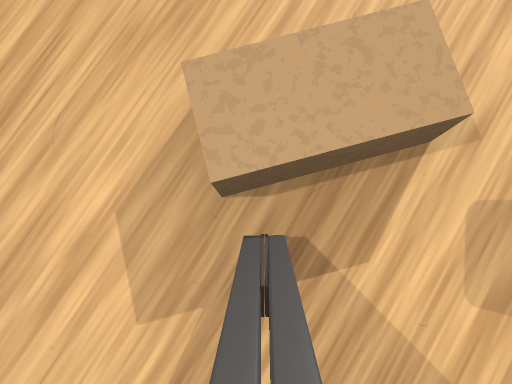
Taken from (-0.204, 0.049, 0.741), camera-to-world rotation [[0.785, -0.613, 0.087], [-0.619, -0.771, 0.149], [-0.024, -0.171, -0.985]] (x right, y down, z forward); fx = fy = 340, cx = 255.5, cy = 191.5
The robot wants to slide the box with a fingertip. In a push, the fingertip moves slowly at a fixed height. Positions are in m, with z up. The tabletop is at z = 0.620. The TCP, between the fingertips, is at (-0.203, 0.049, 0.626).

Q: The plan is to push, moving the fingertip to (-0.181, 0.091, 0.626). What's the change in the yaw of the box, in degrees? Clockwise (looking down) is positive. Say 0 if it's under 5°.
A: 32
